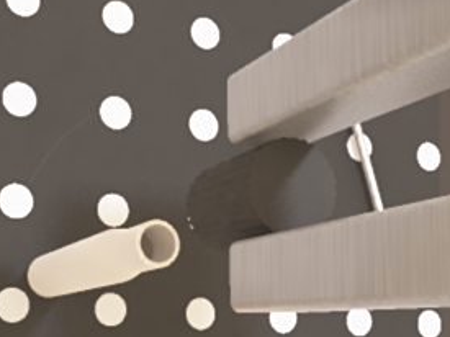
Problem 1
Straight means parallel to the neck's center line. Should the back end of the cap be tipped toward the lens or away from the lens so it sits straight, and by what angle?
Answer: Away from the lens, 2°
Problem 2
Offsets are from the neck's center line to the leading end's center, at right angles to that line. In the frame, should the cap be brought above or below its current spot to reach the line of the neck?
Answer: Below
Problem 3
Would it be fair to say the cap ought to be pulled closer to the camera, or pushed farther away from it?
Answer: pulled
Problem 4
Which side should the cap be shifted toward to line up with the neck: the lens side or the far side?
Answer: the lens side
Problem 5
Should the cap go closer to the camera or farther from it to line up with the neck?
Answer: Closer
